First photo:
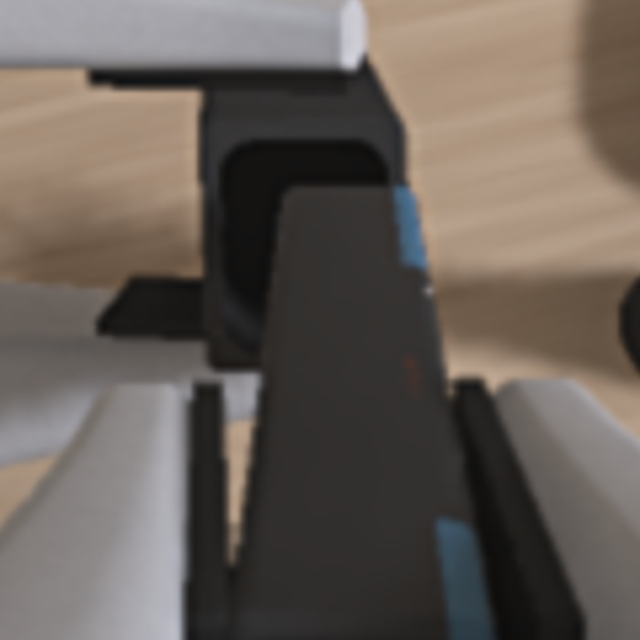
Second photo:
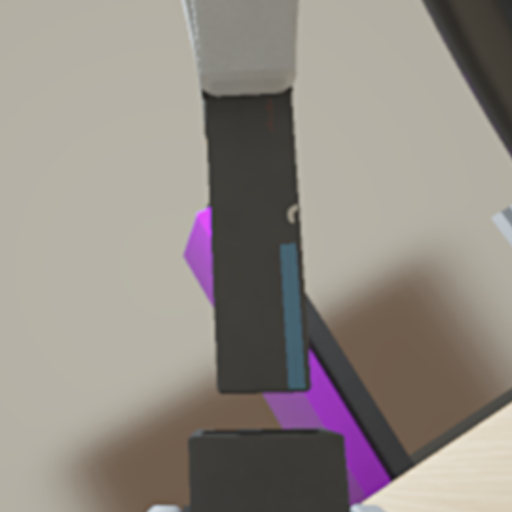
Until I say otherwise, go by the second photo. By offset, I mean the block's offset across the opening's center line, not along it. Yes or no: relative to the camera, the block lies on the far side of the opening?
Yes

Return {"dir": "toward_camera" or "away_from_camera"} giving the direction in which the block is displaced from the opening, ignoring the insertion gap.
{"dir": "away_from_camera"}

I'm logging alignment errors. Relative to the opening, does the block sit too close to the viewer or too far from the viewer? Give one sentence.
It sits too far from the viewer.

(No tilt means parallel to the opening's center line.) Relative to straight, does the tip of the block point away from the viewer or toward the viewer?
away

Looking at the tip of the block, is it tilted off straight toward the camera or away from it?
Away

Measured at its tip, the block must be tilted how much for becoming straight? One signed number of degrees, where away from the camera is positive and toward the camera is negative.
-4°
